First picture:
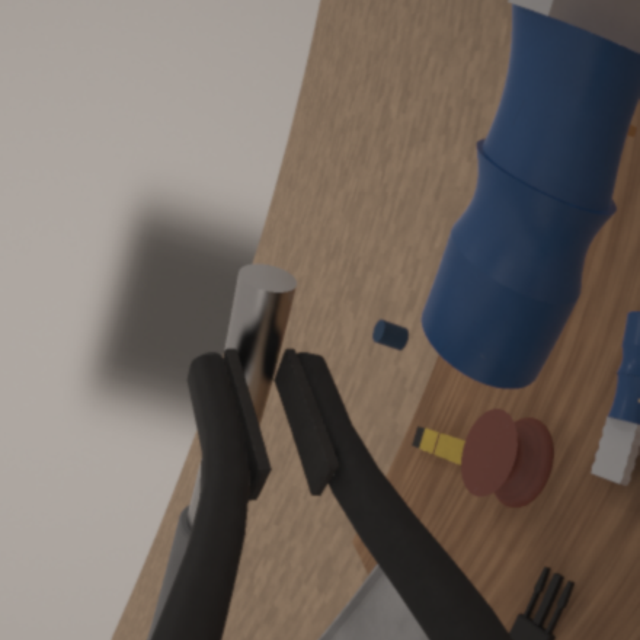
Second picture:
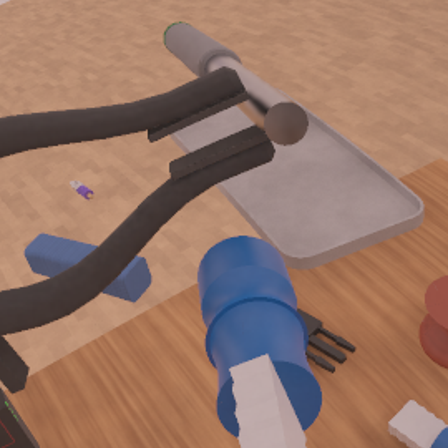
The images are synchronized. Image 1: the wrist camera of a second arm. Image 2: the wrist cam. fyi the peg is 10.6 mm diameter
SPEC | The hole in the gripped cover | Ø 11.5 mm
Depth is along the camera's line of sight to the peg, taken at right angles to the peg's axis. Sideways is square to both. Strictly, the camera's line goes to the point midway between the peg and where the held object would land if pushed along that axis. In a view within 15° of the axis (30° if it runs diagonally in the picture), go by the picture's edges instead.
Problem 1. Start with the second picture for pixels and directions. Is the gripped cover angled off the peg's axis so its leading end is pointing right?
yes
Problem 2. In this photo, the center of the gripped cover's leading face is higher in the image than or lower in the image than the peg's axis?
lower
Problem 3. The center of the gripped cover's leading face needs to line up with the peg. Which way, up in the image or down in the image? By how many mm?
38.2 mm up
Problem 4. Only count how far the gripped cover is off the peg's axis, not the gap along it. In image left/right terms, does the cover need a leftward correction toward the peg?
No
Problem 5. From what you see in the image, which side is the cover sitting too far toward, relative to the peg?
The left
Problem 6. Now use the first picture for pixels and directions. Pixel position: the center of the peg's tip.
(268, 277)
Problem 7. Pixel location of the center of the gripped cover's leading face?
(481, 341)
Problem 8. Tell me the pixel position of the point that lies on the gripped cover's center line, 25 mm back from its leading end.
(539, 198)
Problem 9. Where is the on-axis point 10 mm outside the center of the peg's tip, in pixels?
(277, 225)
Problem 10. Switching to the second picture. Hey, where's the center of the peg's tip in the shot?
(286, 123)
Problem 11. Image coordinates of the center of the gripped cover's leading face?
(241, 275)
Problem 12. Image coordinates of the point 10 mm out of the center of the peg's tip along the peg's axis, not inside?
(300, 136)
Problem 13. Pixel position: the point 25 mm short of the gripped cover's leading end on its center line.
(254, 331)
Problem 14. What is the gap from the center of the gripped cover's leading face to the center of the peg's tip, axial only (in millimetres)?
4.1
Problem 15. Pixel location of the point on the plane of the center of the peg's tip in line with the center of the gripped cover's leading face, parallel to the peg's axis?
(238, 268)
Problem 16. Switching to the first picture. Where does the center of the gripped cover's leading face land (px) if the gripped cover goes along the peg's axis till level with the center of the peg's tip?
(472, 362)
